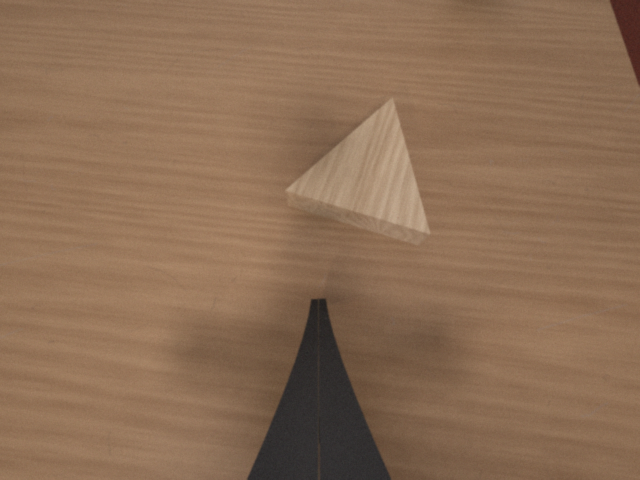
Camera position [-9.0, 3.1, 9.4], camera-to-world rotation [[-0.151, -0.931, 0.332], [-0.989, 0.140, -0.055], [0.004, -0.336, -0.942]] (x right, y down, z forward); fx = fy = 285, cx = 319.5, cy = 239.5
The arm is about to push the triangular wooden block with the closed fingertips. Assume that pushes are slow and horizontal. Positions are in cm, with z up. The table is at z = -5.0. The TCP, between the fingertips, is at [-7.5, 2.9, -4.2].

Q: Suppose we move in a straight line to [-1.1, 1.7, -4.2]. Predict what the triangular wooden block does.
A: It slides, and turns clockwise by about 20° (seen from above).
